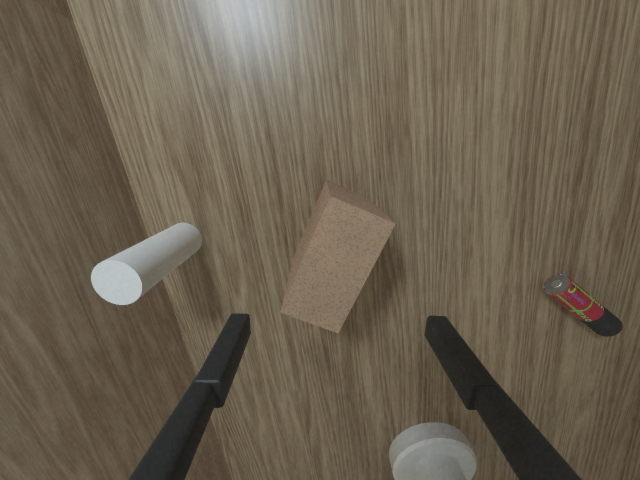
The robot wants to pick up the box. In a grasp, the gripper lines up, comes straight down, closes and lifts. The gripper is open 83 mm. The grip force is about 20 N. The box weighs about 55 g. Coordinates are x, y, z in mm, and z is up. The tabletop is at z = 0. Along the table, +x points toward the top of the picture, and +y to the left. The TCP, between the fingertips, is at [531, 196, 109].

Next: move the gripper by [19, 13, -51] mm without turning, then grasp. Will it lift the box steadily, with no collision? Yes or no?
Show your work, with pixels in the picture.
Open fingertips: [246, 249] and [377, 251]
Their height above the table: 57 mm
Way in: clear.
The fingers overlap it by 26 mm from their tips.
Width at the pads: 41 mm
Once gripped, the pads press on it about 10° from head-on.
Weight: about 55 g
Center of mass: [331, 245], 2 mm horizontally from the middle of where it's gripped
The pads can hold that.
Answer: Yes

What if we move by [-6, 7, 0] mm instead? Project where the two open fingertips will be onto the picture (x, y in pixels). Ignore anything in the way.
[236, 334] and [409, 336]

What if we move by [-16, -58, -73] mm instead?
[352, 283] and [463, 284]
